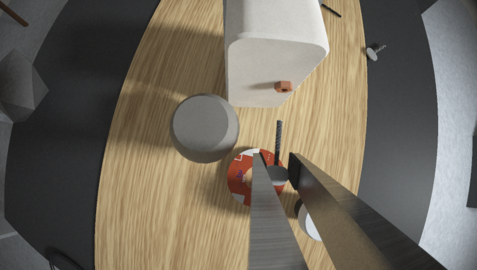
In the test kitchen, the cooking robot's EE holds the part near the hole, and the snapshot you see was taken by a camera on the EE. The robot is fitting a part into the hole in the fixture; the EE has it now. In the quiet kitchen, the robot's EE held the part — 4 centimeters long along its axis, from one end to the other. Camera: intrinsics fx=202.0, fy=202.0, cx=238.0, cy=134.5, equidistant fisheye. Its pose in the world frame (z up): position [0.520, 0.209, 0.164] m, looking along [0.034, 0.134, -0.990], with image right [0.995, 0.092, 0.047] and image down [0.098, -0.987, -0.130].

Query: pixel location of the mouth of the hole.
(283, 90)

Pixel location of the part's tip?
(279, 120)

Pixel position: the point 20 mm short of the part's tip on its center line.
(277, 152)

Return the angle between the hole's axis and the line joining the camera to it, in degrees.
70

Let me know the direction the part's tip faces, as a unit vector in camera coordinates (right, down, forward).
[0.10, -0.99, 0.12]

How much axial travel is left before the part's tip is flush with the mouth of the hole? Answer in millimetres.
15.3 mm

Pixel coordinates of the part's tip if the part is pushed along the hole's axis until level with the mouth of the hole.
(278, 97)

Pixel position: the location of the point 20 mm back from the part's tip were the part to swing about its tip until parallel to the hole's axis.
(280, 152)

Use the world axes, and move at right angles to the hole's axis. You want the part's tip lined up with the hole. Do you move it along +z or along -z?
+z

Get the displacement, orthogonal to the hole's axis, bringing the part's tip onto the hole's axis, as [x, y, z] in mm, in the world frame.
[-0.2, 0.0, 12.8]

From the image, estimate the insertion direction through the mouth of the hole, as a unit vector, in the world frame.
[-0.08, 1.00, 0.00]

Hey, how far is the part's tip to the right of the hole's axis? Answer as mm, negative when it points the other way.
-3.1

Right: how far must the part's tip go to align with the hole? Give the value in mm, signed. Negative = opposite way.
3.1

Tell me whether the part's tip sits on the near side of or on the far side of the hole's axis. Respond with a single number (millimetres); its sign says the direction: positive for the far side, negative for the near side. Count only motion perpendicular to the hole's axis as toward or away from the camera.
12.4

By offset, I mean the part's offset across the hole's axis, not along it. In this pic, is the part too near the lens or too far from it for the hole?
Too far
